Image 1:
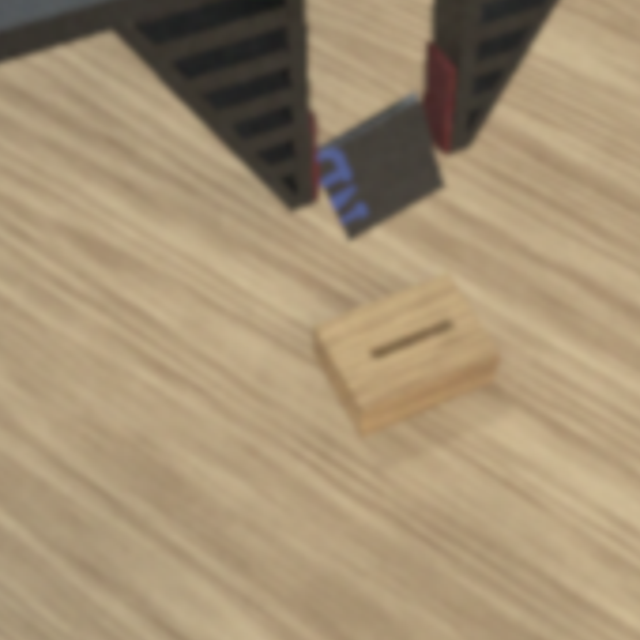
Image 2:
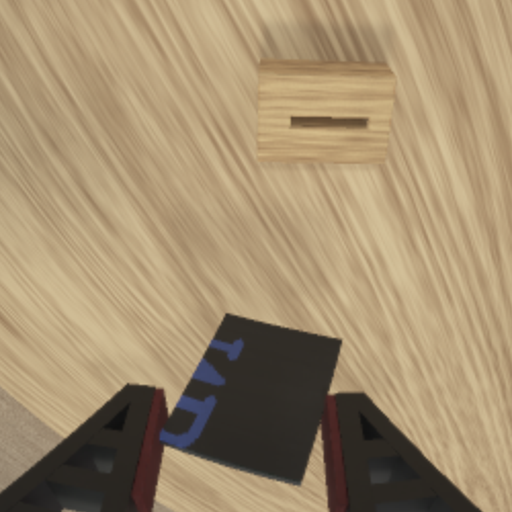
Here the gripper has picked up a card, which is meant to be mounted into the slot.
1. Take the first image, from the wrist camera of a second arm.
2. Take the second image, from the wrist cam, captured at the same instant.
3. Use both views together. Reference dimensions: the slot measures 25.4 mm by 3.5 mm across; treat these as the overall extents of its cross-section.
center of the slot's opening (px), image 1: (412, 338)
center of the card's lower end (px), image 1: (395, 211)
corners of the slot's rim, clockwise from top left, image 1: (369, 349), (448, 317), (454, 326), (374, 359)
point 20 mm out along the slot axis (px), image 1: (417, 297)
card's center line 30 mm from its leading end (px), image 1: (364, 131)
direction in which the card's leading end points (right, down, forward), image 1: [0.21, 0.38, 0.90]
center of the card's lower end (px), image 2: (283, 329)
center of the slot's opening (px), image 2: (329, 122)
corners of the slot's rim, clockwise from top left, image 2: (290, 116), (368, 118), (367, 128), (290, 126)
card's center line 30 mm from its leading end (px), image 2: (231, 454)
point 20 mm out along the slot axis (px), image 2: (337, 151)
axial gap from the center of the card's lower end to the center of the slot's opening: 76.3 mm
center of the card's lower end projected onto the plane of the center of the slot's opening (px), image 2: (278, 153)
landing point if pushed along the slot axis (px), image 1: (379, 391)
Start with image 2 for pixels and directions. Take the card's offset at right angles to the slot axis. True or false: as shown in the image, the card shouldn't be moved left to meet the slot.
True
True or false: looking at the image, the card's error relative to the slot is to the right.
False
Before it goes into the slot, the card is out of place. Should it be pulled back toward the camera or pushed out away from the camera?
Pulled back
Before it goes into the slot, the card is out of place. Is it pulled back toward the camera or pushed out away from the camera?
Pushed out
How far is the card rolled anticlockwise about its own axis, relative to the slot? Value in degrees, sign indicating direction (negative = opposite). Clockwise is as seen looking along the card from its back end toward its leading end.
0.0
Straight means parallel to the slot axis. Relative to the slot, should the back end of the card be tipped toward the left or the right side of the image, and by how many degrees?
Toward the right side, 16.7 degrees
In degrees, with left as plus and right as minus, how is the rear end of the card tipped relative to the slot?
+16.7°
